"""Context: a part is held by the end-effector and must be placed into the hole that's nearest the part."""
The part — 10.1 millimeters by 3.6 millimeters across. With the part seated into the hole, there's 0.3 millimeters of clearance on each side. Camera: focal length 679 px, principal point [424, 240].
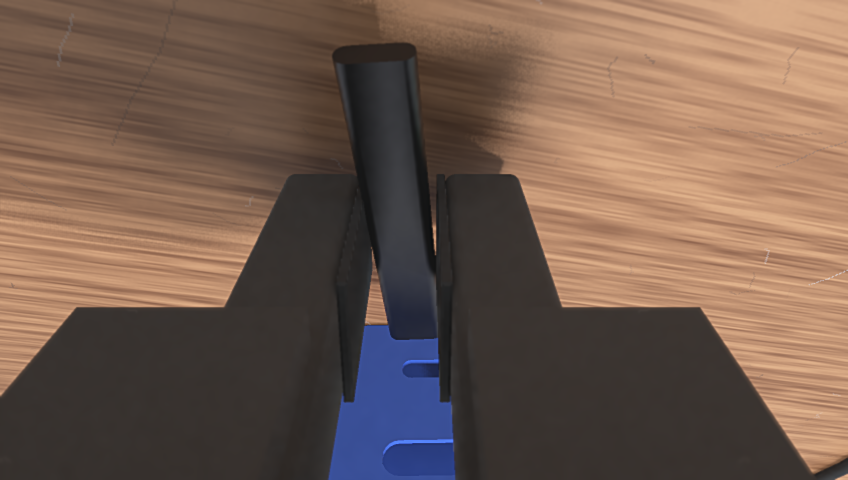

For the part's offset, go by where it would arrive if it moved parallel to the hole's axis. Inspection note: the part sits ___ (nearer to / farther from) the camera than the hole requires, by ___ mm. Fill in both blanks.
Nearer to, 1.8 mm
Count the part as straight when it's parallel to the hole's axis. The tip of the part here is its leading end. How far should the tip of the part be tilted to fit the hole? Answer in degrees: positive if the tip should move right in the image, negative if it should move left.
-3°
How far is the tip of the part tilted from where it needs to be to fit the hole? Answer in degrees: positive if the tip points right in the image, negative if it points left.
+3°
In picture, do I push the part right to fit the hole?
Yes
